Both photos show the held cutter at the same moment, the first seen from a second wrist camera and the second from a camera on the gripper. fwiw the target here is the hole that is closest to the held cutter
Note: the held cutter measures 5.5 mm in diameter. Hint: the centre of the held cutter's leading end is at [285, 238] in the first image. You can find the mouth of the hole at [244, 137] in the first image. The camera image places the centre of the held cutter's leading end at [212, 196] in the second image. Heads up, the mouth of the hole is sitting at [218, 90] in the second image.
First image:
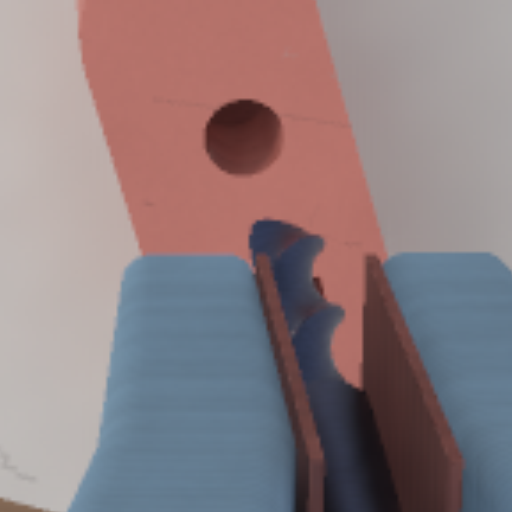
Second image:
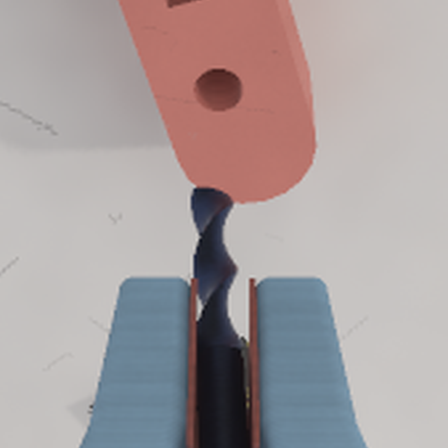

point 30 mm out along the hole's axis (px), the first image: [281, 265]
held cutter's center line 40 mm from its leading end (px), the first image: [341, 481]
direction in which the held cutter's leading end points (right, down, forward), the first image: [0.03, -0.23, 0.97]
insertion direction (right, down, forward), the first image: [0.00, -0.25, 0.97]
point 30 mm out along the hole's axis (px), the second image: [217, 213]
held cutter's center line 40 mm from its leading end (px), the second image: [222, 410]
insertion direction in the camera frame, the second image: [0.00, -0.65, 0.76]
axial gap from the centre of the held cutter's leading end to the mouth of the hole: 25.6 mm
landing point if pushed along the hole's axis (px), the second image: [213, 92]
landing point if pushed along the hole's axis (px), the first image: [252, 133]

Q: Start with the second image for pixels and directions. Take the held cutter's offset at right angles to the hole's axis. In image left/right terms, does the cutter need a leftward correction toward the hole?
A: No

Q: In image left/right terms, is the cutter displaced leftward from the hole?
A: Yes

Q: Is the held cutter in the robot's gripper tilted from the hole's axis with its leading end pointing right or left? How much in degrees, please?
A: left, 2°

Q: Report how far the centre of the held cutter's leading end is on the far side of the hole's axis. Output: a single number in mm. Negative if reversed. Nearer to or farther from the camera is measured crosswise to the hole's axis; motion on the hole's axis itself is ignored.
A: +0.4
